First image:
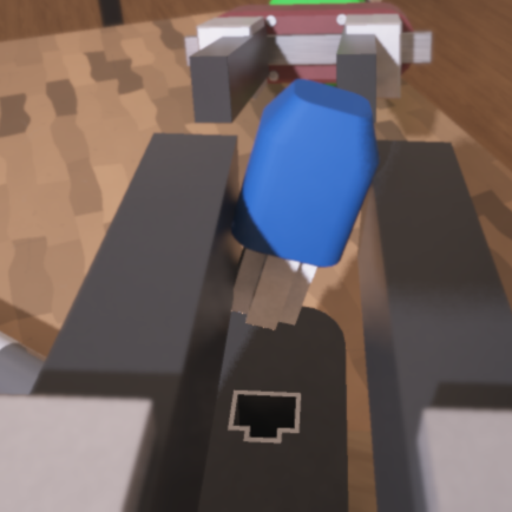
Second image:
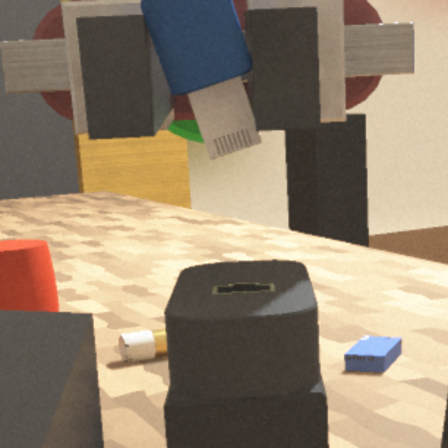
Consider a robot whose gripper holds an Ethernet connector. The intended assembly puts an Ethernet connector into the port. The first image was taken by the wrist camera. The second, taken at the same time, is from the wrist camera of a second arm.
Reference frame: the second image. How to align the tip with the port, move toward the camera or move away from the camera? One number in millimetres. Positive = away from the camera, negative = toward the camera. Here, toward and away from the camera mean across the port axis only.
0.0
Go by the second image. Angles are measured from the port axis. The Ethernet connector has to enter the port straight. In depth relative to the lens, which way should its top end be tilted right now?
Away from the lens
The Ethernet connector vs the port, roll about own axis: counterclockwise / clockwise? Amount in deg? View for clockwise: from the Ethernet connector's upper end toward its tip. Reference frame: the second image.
counterclockwise, 1°
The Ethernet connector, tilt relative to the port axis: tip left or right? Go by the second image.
right
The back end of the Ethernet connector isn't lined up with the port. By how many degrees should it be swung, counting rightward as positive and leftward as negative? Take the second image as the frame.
+15°
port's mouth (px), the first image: (265,411)
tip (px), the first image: (262,305)
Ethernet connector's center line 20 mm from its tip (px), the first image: (295,208)
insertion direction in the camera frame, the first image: [-0.03, 0.82, 0.57]
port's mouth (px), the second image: (243,288)
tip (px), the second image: (235,148)
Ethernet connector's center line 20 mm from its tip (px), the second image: (205,56)
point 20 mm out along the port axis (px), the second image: (238,198)
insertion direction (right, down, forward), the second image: [0.05, 0.97, 0.26]
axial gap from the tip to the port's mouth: 30.8 mm
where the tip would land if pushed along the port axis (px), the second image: (244,288)
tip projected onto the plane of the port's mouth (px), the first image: (264,411)
